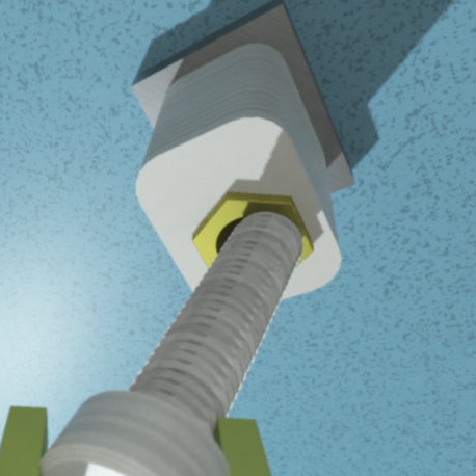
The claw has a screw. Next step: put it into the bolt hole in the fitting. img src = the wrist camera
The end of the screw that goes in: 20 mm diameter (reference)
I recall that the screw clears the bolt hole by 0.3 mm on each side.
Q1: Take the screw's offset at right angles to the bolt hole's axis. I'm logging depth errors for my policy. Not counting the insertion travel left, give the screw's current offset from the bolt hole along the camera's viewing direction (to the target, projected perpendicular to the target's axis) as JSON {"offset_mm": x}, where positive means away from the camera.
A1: {"offset_mm": -3.6}
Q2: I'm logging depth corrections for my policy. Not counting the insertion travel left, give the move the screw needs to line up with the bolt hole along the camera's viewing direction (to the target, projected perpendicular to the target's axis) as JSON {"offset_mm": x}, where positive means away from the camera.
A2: {"offset_mm": 3.6}
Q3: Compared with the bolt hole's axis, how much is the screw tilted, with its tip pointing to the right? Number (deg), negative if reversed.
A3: 14
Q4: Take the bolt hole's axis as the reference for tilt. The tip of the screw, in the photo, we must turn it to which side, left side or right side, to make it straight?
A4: left
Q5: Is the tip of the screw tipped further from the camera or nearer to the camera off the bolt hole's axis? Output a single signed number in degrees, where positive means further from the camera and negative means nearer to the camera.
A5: 6
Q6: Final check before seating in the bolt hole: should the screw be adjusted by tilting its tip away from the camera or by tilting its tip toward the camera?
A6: It should be adjusted by tilting its tip 6° toward the camera.
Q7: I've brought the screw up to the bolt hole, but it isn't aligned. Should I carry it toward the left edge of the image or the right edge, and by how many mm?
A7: The left edge, 4.5 mm
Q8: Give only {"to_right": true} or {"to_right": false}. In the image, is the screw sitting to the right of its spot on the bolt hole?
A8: {"to_right": true}
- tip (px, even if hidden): (267, 242)
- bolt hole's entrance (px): (251, 245)
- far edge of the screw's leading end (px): (266, 269)
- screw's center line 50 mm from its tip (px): (212, 341)
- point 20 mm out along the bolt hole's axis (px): (250, 286)
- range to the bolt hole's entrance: 18.8 cm
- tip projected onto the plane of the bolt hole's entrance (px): (267, 235)
